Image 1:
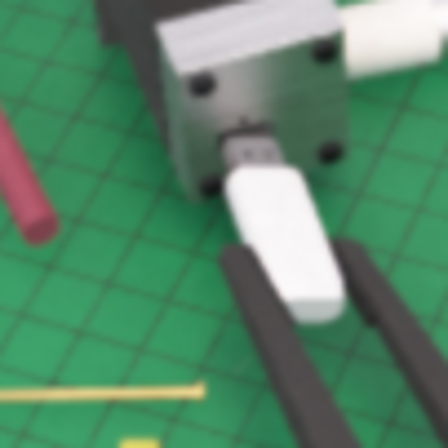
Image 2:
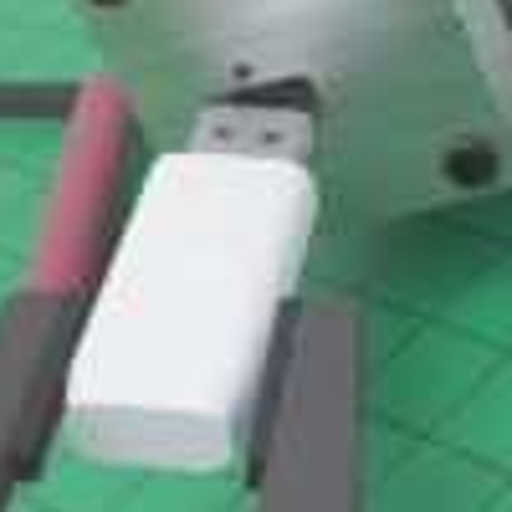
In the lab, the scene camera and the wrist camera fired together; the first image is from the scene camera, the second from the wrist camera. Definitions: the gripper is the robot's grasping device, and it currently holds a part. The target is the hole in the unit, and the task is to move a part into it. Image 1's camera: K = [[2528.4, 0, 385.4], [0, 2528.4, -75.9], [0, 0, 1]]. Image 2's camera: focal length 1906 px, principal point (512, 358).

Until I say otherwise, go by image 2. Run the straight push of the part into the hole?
No. Twist the part 21.6 degrees counterclockwise, as seen from its rear end. Then guide it straight in.
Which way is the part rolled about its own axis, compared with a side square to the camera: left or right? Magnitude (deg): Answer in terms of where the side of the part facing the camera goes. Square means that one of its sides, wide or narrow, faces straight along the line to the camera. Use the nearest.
left, 19.3 degrees
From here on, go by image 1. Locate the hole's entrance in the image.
(244, 135)
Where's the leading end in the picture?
(248, 144)
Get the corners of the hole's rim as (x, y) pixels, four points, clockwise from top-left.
(218, 135), (269, 121), (270, 135), (220, 149)
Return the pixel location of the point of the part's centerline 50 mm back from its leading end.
(309, 306)
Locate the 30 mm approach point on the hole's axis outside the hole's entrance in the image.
(285, 227)
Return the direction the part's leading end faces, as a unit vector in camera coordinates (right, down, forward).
[-0.30, -0.65, 0.70]
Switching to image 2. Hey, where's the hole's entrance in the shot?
(262, 108)
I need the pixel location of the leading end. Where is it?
(258, 123)
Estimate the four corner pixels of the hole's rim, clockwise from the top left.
(204, 105), (303, 76), (320, 112), (222, 139)
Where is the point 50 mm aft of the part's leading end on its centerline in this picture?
(150, 430)
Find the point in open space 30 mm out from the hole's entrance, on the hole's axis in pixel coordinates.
(212, 270)
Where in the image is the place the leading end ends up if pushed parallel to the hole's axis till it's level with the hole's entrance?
(262, 109)
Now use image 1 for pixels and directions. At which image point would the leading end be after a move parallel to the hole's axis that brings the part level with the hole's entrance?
(244, 135)
